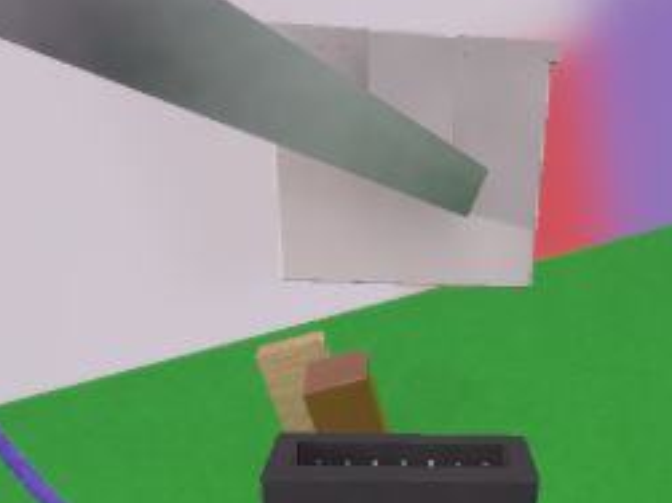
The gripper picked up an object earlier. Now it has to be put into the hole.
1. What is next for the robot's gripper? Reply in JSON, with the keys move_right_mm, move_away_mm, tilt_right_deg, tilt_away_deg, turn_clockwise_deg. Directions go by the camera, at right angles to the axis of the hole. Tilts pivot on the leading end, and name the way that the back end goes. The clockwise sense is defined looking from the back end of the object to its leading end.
{"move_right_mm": -0.1, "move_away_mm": 0.0, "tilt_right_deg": 0, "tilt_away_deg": 0, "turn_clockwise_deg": 0}
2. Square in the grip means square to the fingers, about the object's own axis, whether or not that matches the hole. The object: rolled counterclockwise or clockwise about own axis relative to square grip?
Clockwise
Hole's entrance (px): [403, 454]
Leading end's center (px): [407, 278]
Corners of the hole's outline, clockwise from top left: [297, 441], [507, 444], [513, 467], [289, 465]
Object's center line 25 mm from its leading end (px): [411, 71]
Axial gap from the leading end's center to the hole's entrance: 27 mm
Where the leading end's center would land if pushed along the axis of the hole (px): [403, 454]
